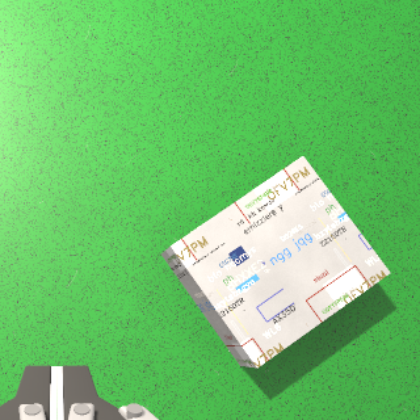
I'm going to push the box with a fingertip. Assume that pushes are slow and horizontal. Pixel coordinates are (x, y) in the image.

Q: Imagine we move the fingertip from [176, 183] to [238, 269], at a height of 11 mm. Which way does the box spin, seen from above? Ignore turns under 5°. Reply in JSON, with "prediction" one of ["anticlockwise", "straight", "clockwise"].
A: {"prediction": "anticlockwise"}

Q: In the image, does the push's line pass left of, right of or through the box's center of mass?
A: Left of it

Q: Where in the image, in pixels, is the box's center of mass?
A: [270, 263]

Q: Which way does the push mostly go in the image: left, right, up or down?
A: down
